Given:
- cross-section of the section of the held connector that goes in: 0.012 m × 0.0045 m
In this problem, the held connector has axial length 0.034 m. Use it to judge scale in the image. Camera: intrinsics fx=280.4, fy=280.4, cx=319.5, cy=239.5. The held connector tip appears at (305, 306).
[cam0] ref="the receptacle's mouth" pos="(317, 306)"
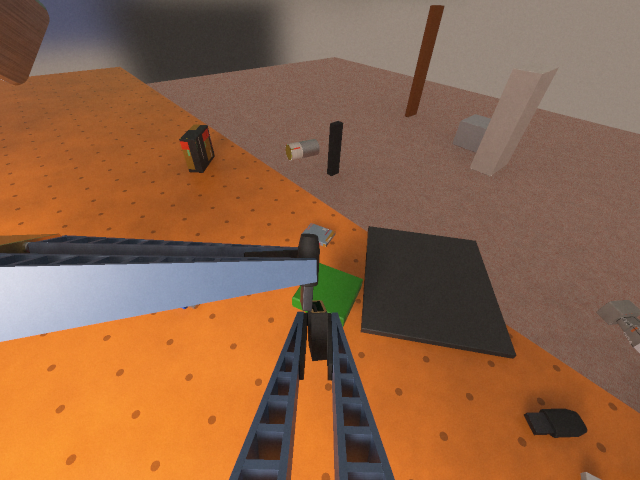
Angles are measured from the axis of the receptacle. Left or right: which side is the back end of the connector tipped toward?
Right
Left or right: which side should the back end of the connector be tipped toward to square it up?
Left
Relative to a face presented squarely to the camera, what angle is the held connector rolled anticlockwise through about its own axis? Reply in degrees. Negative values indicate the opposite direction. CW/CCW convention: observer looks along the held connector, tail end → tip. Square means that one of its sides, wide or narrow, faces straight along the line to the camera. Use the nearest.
8
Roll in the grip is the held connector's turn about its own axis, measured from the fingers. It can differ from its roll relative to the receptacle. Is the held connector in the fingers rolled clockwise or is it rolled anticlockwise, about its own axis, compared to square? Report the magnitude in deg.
0°
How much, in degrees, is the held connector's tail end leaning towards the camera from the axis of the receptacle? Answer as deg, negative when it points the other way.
-1
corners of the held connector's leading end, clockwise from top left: (300, 301), (309, 301), (312, 311), (302, 311)
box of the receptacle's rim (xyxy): [310, 301, 324, 312]
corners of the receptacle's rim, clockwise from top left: (310, 301), (319, 301), (324, 311), (313, 312)
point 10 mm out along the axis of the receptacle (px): (316, 286)
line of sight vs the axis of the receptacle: 67°
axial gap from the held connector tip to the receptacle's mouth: 0 mm
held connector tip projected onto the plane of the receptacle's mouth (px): (305, 306)
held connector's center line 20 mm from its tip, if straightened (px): (304, 265)
